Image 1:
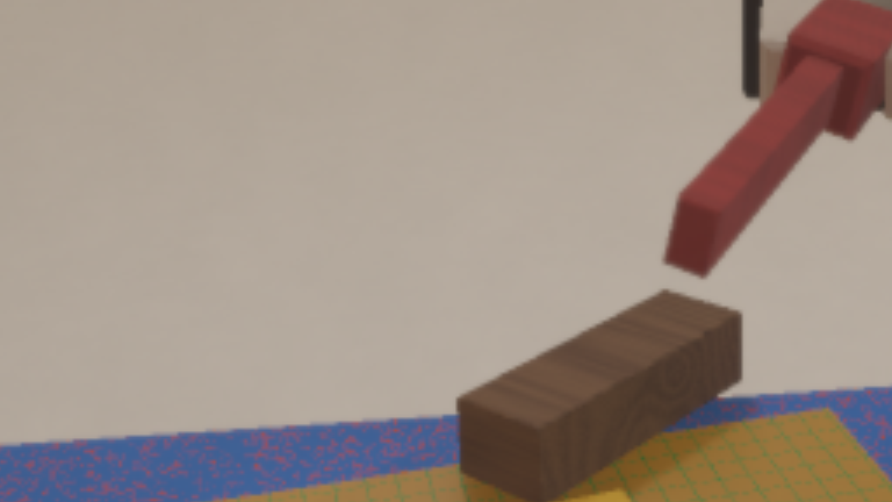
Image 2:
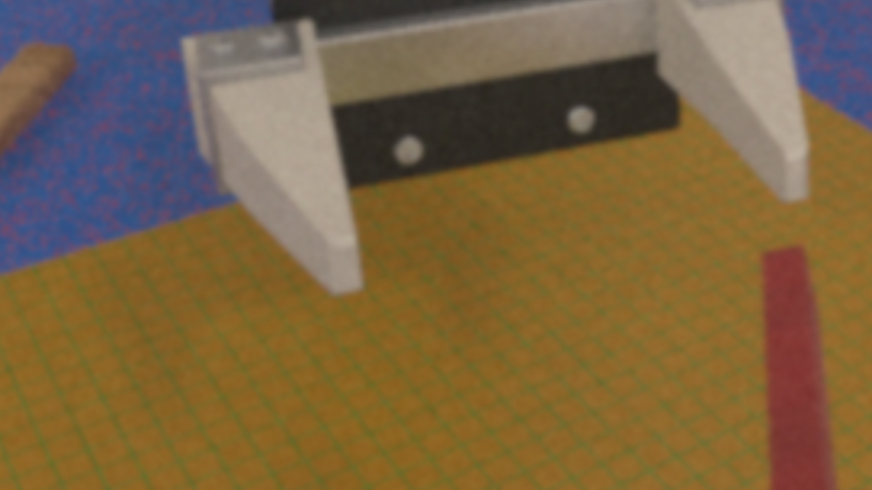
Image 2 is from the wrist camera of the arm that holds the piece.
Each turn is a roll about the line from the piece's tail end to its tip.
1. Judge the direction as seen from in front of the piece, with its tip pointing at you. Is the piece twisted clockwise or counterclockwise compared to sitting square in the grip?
clockwise
